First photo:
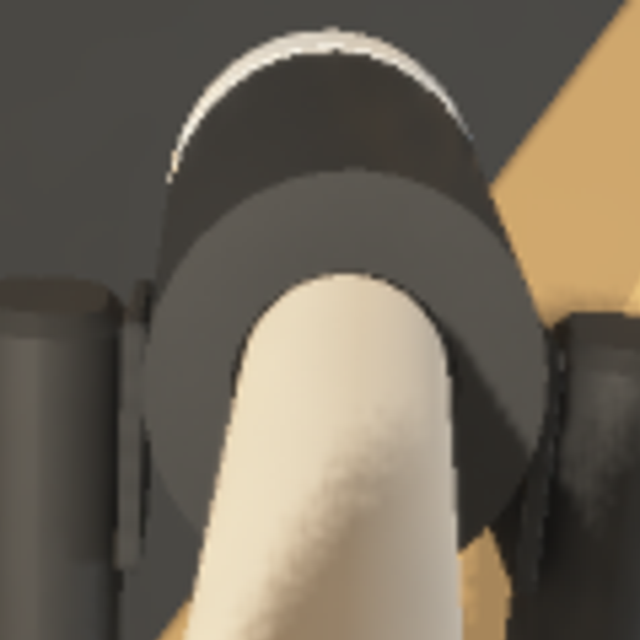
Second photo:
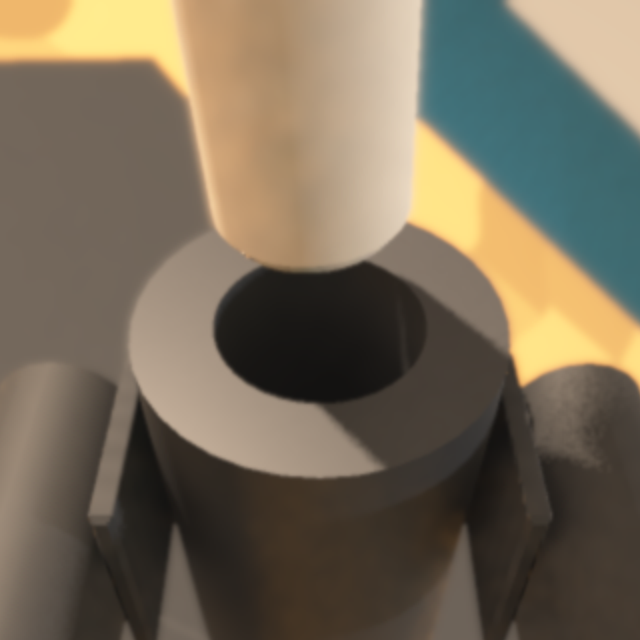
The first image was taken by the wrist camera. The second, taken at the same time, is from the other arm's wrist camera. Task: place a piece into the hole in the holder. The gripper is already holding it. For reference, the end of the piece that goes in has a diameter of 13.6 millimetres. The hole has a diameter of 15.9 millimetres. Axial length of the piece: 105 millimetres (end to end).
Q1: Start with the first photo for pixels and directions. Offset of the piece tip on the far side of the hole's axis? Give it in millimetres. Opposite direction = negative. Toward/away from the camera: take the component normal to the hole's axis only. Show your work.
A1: The first photo: tip at (344, 381), hole at (344, 394)
The second photo: tip at (312, 212), hole at (319, 322)
Let g be the gap along the axis, d the offset away from the first photo's camera, and s the offset to the right in the first photo
s ≈ 0.1 mm
In the first photo it looks -0.8 mm out along the axis: 0.27 g + 0.96 d = -0.8
In the second photo it looks 7.4 mm out along the axis: 0.72 g - 0.67 d + 0.14 s = 7.4
Solving: g = 7.5 mm, d = -2.9 mm
So: -2.9

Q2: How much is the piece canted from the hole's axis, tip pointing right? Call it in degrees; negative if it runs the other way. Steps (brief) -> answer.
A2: Tip at (344, 381)
30 mm back along its center line: (332, 538)
If it were straight, that would be at (362, 538)
The difference has a component of 29.6 px left
At about 18.22 px/mm, that's 29.6 / 18.22 = 1.6 mm
Its back end leans asin(1.6 / 30) = 3° that way, so its tip points right
So: 3

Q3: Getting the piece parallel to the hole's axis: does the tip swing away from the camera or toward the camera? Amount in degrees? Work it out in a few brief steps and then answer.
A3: If it were straight, the piece would be seen about 15° from end-on
It's seen about 15° from end-on
Its back end leans 15 - 15 = 0°
So: 0°
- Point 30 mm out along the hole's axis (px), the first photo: (361, 544)
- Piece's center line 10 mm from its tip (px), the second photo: (301, 67)
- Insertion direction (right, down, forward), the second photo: [0.00, 0.58, 0.82]
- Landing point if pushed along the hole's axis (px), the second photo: (313, 296)
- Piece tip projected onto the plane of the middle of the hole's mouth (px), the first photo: (340, 350)
